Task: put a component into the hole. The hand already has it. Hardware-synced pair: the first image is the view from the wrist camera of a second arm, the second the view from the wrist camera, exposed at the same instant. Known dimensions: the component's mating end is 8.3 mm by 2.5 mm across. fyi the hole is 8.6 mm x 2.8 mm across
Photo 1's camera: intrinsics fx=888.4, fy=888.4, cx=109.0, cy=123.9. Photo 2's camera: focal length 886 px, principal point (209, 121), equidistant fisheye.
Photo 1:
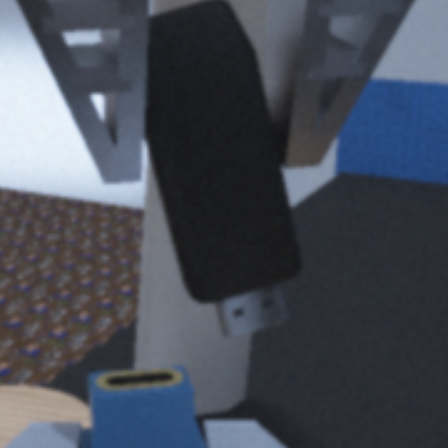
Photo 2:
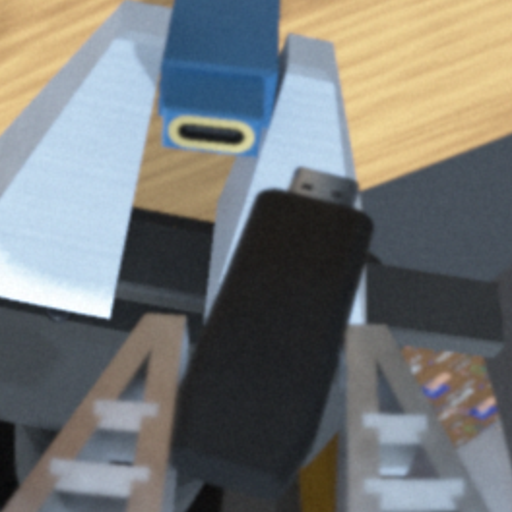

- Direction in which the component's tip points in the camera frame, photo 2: [0.31, -0.65, 0.69]
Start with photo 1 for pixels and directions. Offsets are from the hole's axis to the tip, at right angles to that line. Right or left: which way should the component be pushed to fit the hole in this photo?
It should be pushed to the left.
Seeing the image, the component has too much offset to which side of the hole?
The right
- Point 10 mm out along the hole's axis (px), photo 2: (204, 187)
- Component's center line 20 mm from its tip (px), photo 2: (284, 308)
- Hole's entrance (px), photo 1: (139, 379)
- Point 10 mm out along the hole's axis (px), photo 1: (136, 301)
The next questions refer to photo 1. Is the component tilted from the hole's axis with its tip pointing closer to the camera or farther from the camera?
Farther
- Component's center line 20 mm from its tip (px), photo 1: (219, 180)
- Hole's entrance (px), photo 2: (211, 134)
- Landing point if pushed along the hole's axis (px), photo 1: (256, 370)
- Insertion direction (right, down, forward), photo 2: [0.08, -0.61, 0.79]
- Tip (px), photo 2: (327, 178)
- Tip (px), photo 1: (255, 326)
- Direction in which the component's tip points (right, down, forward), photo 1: [0.26, 0.92, 0.28]
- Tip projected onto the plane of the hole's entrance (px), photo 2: (326, 148)
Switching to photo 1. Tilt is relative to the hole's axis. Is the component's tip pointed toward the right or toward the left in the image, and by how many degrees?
Toward the right, 12°
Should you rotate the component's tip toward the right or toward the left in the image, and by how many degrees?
Toward the left, 12°
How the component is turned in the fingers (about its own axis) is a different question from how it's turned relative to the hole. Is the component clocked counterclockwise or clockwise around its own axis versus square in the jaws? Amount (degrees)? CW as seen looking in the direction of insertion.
3° clockwise
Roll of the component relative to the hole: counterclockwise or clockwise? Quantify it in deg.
2° counterclockwise
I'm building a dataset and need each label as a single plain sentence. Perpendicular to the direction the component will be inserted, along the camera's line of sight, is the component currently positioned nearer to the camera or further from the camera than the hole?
It is positioned further from the camera.
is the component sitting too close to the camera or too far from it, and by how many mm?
too far from the camera, 2.4 mm
